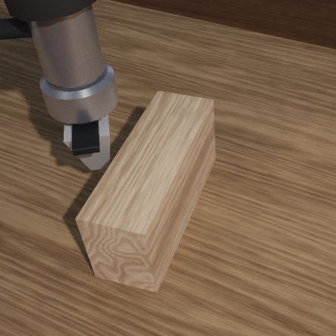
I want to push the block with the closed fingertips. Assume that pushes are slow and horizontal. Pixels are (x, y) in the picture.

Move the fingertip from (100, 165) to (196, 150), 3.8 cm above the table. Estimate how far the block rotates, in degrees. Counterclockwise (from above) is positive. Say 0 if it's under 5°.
-37
